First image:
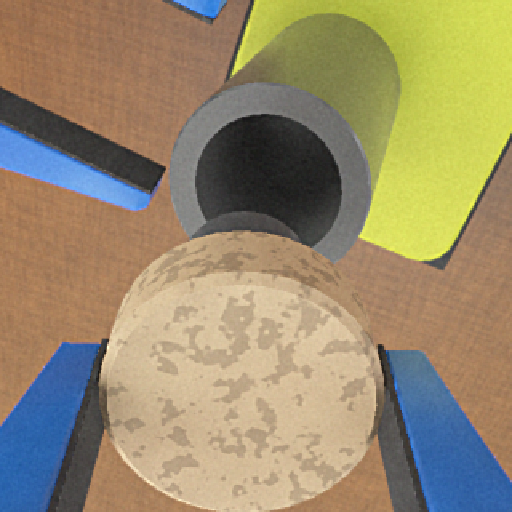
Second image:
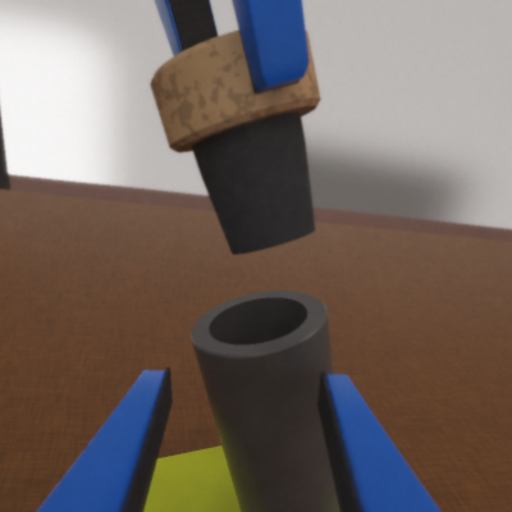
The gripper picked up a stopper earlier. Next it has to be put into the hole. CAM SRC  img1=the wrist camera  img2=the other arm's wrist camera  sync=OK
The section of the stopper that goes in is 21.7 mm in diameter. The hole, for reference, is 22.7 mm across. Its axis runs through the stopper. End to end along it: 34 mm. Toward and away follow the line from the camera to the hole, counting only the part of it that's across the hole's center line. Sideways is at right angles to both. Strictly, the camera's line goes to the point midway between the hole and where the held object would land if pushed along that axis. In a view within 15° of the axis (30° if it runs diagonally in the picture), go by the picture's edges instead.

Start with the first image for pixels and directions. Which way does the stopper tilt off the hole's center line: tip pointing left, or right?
Left

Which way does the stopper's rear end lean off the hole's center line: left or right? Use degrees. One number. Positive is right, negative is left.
10.6

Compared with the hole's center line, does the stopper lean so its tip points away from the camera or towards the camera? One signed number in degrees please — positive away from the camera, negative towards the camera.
5.9

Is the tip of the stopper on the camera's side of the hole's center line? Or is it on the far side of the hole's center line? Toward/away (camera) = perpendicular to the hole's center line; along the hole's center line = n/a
Far side
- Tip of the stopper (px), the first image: [244, 273]
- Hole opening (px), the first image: [267, 189]
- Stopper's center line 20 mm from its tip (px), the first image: [243, 342]
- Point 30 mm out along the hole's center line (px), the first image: [219, 269]
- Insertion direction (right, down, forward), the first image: [0.21, -0.50, 0.84]
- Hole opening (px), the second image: [257, 319]
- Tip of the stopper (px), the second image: [273, 241]
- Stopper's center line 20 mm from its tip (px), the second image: [247, 139]
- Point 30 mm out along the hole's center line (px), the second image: [230, 180]
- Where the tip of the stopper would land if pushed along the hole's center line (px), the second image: [284, 309]
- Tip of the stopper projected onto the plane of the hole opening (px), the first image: [267, 232]

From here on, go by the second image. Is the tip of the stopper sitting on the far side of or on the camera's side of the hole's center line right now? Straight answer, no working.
Far side

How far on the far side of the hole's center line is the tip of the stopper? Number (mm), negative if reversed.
2.6
